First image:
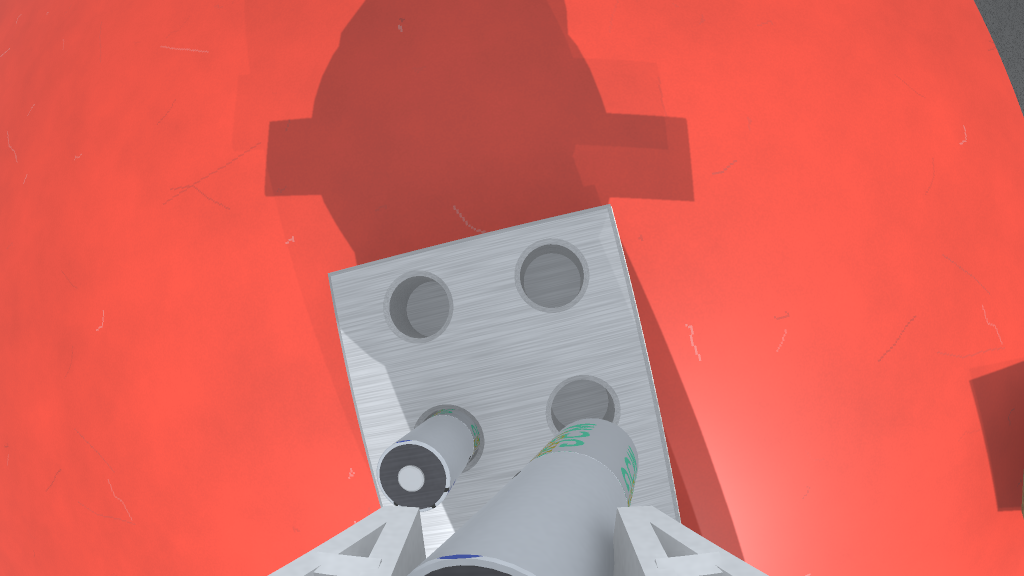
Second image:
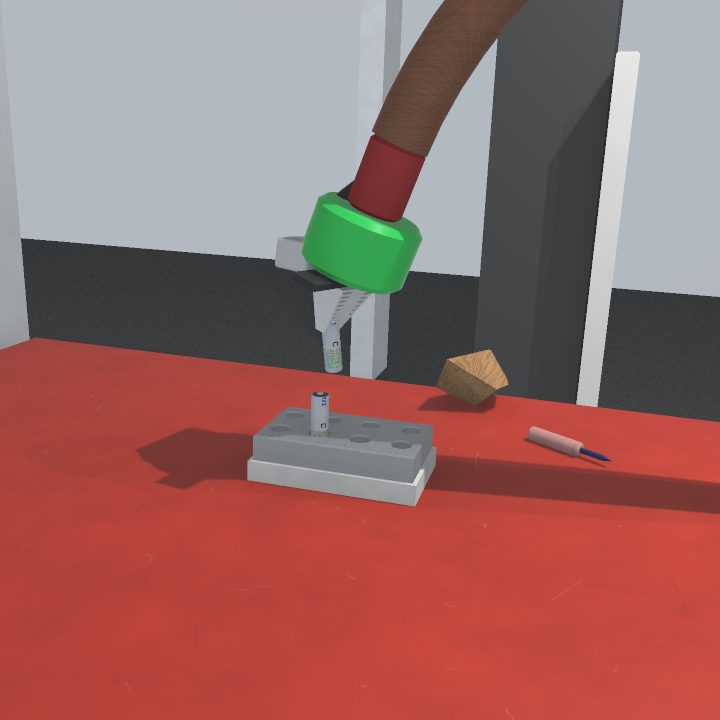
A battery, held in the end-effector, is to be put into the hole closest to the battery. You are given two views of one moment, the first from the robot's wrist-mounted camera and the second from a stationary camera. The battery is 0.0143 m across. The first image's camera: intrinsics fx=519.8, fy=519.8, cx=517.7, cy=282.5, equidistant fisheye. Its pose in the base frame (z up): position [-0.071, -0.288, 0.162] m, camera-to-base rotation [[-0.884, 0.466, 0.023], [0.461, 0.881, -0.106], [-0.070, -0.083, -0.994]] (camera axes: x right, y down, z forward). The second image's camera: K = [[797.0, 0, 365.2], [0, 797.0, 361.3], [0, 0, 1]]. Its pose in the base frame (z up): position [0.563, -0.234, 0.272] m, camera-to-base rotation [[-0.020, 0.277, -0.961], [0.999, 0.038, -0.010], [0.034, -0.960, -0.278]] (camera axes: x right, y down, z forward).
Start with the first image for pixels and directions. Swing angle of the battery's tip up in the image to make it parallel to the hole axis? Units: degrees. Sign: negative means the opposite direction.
-1
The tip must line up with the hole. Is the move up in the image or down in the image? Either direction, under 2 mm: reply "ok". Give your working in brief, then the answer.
Tip at [592, 462], hole at [583, 412]
Gap along the axis ≈ 44.6 mm
Pushed straight in, it lands at [579, 414]
Its miss has a component of 2.4 px down in the image
Scale that way ≈ 4.08 px/mm
Offset = 2.4 / 4.08 = 0.6 mm
Final answer: ok
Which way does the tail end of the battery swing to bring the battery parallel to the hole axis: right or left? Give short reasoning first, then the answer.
Tip at [592, 462]
30 mm back along its center line: [549, 538]
If it were straight, that would be at [613, 536]
The difference has a component of 63.2 px left
At about 9.95 px/mm, that's 63.2 / 9.95 = 6.4 mm
Its tail end leans asin(6.4 / 30) = 12° that way, so its tip points right
Final answer: right
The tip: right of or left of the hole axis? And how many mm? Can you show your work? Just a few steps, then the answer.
Tip at [592, 462], hole at [583, 412]
Gap along the axis ≈ 44.6 mm
Pushed straight in, it lands at [579, 414]
Its miss has a component of 3.7 px left
Scale that way ≈ 4.16 px/mm
Offset = 3.7 / 4.16 = 0.9 mm
Final answer: left, 0.9 mm
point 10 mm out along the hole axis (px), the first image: [585, 419]
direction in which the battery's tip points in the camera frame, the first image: [0.28, 0.07, 0.96]
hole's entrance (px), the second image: [332, 419]
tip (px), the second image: [333, 369]
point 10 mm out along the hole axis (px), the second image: [332, 408]
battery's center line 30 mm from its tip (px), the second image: [331, 336]
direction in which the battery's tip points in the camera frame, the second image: [0.06, 0.89, 0.46]
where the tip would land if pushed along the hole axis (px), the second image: [332, 419]
